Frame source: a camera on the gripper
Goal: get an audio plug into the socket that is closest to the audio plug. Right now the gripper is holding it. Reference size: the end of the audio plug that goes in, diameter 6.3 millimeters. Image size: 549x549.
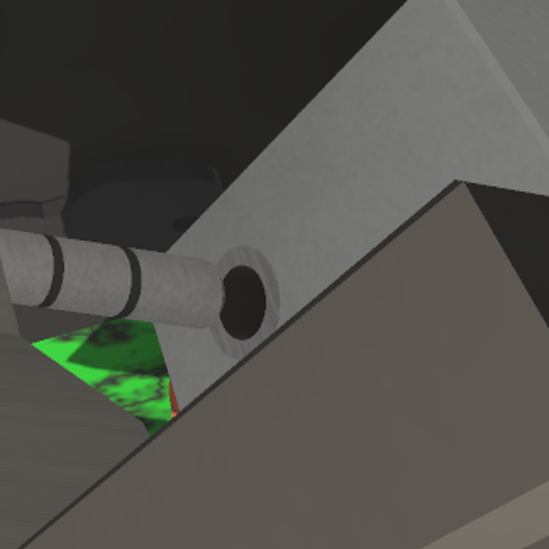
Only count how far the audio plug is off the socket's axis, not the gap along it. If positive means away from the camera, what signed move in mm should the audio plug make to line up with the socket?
+2.7 mm
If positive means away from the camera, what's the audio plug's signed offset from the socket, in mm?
-2.7 mm
